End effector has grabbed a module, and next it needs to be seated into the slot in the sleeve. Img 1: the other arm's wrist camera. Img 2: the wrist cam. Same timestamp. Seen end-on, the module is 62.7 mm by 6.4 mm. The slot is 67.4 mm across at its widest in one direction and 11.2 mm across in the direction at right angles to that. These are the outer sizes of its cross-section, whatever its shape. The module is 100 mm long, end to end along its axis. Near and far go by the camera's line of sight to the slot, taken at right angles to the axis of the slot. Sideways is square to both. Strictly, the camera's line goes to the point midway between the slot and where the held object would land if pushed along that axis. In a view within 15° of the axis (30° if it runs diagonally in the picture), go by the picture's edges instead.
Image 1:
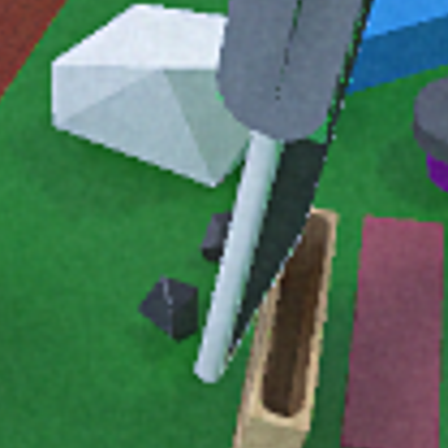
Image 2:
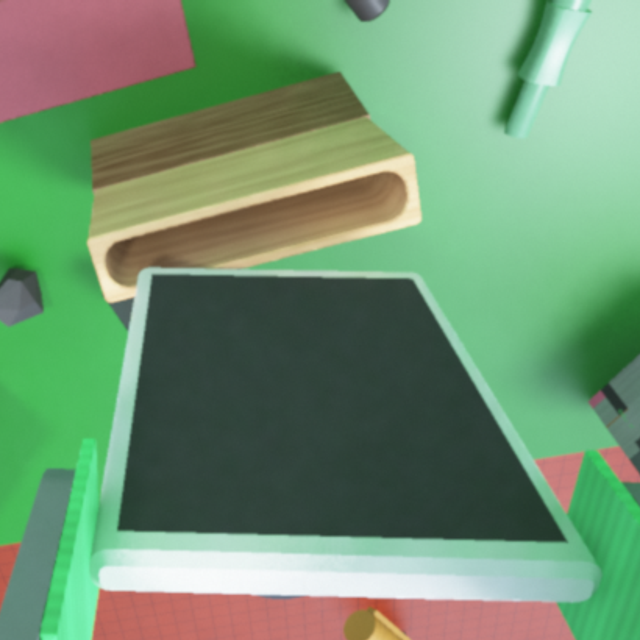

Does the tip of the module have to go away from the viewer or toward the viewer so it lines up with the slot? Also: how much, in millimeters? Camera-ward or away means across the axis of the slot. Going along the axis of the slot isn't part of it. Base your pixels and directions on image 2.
12 mm toward
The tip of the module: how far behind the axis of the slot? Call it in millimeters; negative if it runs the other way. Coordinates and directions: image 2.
+12
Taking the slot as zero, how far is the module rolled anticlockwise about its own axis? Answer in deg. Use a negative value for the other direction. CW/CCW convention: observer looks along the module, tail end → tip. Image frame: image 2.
-15
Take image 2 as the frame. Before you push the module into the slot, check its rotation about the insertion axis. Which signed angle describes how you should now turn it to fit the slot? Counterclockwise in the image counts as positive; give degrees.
+15°
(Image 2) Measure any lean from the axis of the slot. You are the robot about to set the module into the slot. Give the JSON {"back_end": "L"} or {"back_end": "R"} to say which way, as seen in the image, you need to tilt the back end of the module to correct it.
{"back_end": "R"}
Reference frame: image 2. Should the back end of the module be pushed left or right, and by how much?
Right, 4°
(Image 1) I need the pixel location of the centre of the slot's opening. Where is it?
[297, 304]
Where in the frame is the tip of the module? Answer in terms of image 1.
[253, 297]
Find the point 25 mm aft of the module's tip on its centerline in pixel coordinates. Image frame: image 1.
[271, 232]
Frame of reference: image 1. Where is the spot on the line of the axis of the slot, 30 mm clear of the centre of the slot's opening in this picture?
[319, 232]
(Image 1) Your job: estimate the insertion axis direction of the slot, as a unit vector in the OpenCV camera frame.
[-0.14, 0.75, 0.65]
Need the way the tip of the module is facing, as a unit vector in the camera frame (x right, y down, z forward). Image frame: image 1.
[-0.16, 0.78, 0.60]
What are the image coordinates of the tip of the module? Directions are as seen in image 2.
[278, 281]
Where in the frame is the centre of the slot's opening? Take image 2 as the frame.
[254, 231]
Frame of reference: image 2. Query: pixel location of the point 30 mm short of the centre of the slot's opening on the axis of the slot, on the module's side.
[274, 281]
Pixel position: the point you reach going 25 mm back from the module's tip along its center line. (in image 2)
[289, 328]
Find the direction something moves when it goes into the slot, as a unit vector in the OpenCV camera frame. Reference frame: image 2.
[-0.04, -0.48, 0.88]
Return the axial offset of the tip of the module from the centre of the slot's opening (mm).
2
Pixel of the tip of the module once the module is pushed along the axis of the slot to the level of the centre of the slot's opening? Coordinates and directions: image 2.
[277, 278]
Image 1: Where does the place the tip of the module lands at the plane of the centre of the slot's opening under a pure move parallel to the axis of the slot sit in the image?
[252, 302]
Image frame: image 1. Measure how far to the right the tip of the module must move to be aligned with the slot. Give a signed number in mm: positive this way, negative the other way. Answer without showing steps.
+12
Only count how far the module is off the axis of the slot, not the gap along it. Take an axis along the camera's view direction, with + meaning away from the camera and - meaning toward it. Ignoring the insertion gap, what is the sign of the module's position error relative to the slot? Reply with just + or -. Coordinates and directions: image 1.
-
